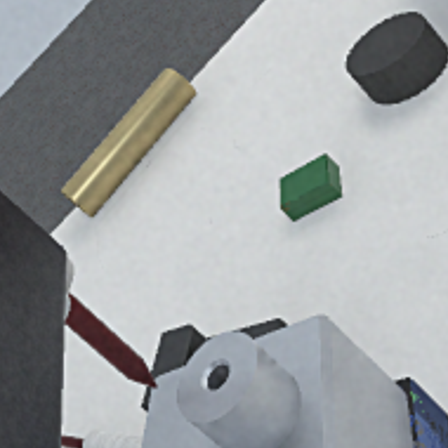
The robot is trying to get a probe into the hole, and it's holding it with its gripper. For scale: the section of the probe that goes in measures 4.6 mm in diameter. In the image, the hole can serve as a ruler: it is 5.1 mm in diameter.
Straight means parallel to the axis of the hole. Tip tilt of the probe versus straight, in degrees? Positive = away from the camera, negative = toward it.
+11°
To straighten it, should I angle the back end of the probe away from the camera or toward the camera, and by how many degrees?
Away from the camera, 11 degrees
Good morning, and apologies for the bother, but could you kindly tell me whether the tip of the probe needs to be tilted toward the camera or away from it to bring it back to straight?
Toward
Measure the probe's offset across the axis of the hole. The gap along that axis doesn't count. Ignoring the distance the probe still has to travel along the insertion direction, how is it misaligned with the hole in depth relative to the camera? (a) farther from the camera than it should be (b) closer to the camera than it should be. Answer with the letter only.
a
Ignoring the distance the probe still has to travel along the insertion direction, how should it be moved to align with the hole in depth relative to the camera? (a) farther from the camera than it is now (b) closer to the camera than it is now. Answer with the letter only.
b
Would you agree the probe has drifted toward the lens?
No
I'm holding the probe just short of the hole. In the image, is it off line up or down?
down
